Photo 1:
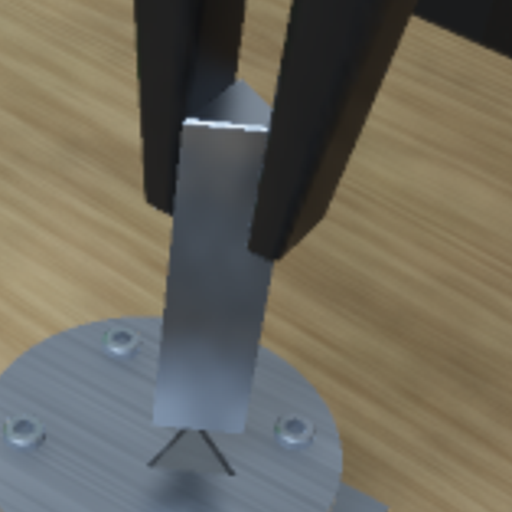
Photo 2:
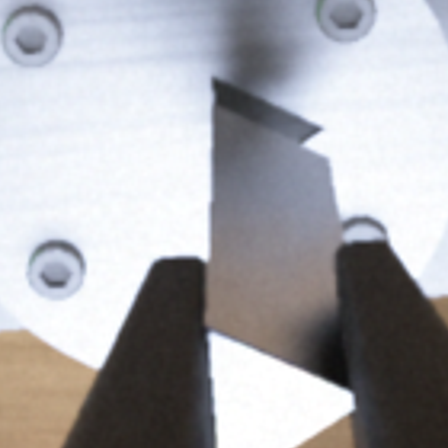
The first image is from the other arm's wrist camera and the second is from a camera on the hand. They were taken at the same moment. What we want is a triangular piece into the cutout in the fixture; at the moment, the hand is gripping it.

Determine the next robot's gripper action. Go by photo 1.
It's lined up and straight, so slide it straight in.
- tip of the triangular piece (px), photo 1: (198, 412)
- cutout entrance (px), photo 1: (192, 452)
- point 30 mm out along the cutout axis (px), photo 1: (213, 309)
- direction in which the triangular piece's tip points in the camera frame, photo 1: [-0.07, 0.69, 0.72]
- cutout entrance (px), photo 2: (253, 134)
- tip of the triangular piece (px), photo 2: (254, 162)
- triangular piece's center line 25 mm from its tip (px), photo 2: (259, 256)
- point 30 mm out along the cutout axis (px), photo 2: (258, 237)
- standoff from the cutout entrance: 9.1 mm
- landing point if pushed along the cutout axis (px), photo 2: (253, 134)
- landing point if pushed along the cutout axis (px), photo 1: (192, 452)
